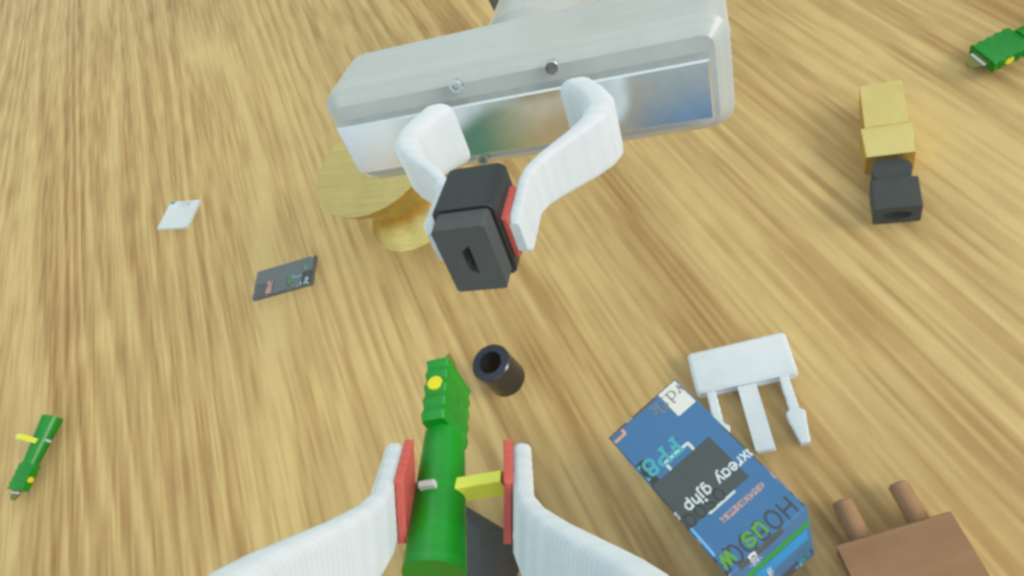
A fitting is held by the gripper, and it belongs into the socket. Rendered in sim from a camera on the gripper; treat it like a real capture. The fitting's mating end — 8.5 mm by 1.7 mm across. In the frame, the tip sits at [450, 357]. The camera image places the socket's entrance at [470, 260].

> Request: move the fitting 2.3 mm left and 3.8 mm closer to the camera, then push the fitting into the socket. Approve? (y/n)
No. Tilt the fitting's rear end 9° left and 3° farther from the camera, pivoting on its tip. Roll it 2° clockwise, as seen from its rear end. Then make that move, and slide it straight in.

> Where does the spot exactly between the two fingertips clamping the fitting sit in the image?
[459, 468]

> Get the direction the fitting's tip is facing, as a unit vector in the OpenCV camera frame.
[0.01, -0.71, 0.70]

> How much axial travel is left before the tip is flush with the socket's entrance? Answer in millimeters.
29.9 mm

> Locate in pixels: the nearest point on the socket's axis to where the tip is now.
[444, 345]

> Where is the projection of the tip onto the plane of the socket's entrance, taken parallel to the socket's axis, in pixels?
[475, 272]
